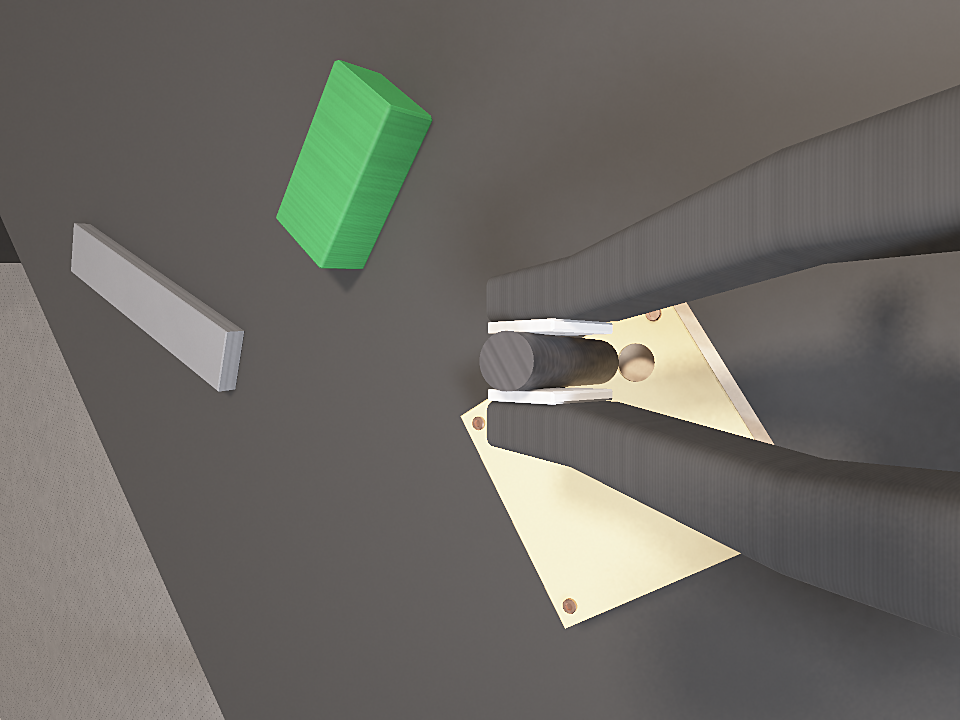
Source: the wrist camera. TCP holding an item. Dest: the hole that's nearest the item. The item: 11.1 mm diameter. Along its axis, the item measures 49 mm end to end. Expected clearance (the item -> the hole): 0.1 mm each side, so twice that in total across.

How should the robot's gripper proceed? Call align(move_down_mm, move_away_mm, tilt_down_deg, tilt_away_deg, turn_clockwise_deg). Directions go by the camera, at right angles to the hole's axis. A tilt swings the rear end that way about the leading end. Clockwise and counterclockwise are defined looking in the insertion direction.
align(0.0, 0.0, 0, 0, 0)
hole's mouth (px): (635, 362)
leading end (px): (597, 361)
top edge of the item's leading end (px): (597, 339)
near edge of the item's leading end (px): (618, 362)
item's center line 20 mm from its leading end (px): (566, 361)
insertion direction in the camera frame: [0.48, 0.01, 0.88]
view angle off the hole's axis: 16°
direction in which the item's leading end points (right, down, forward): [0.48, 0.00, 0.88]
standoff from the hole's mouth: 3.33 cm
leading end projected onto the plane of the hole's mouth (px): (635, 362)
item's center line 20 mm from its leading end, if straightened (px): (566, 361)
